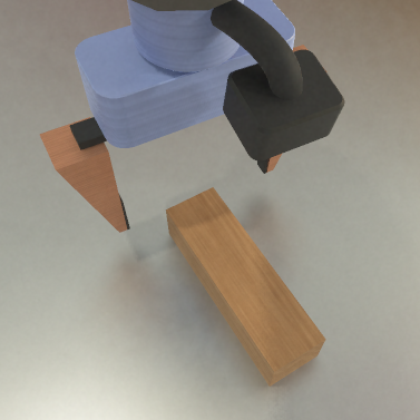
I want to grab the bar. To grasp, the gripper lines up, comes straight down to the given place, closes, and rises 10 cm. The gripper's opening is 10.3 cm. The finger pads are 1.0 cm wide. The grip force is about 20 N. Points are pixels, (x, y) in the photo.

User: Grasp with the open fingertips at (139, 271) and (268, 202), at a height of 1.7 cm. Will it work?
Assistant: Yes
